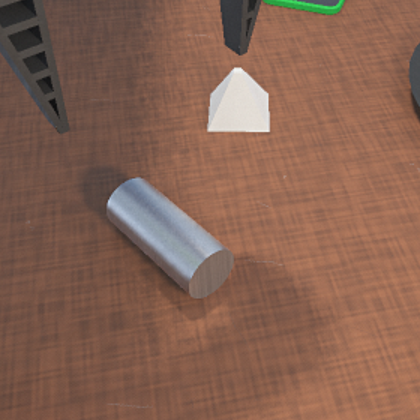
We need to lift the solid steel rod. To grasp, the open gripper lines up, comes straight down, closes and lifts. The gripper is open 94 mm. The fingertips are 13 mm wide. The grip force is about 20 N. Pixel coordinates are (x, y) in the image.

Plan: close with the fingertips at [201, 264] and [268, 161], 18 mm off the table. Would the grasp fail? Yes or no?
Yes
